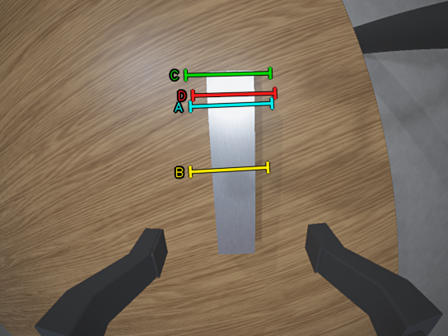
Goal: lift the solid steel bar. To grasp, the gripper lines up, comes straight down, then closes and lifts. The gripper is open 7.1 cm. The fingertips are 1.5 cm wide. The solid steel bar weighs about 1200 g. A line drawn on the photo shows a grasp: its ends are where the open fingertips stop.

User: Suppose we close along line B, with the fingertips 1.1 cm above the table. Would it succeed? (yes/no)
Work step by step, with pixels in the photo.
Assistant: Open fingertips: (190, 171) and (267, 167)
Way in: clear.
The fingers overlap it by 1.3 cm from their tips.
Width at the pads: 3.6 cm
Once gripped, the pads press on it head-on.
Weight: about 1200 g
Center of mass: (233, 170), 0.1 cm horizontally from the middle of where it's gripped
The pads can hold that.
Answer: yes
